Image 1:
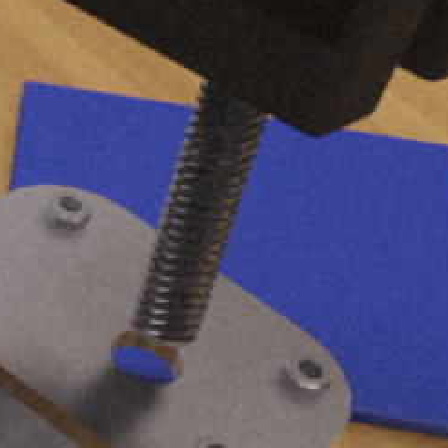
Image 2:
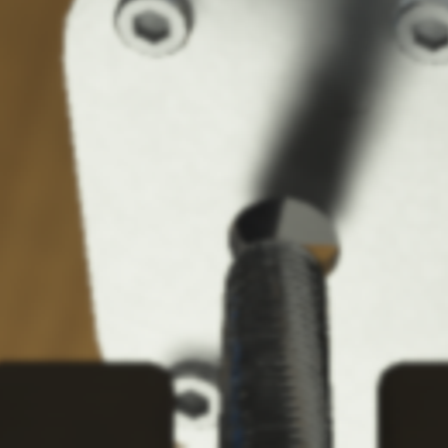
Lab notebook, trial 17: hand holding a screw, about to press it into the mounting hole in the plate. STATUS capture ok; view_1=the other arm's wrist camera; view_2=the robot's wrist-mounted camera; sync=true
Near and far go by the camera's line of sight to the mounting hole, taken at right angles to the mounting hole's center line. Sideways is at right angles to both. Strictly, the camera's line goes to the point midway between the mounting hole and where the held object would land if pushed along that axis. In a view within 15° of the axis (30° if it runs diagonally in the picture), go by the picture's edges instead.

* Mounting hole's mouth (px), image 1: (147, 357)
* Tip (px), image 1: (162, 330)
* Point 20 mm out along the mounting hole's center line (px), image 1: (237, 186)
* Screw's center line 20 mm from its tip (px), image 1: (229, 115)
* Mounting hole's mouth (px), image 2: (283, 244)
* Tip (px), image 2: (275, 285)
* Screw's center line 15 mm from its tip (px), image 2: (275, 418)
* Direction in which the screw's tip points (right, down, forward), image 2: [0.00, -0.23, 0.97]
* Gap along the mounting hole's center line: 3.4 mm
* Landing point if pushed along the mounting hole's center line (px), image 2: (284, 246)
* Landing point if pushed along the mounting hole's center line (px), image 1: (148, 357)
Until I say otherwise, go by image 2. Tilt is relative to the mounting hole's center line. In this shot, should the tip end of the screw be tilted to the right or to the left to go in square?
It should be tilted to the right.
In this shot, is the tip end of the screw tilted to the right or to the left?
It's tilted to the left.
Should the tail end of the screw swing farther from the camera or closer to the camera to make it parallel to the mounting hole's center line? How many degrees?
Farther, 14 degrees
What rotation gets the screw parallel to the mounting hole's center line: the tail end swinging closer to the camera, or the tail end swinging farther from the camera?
Farther
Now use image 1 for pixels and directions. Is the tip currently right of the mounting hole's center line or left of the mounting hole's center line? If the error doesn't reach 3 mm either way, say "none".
none
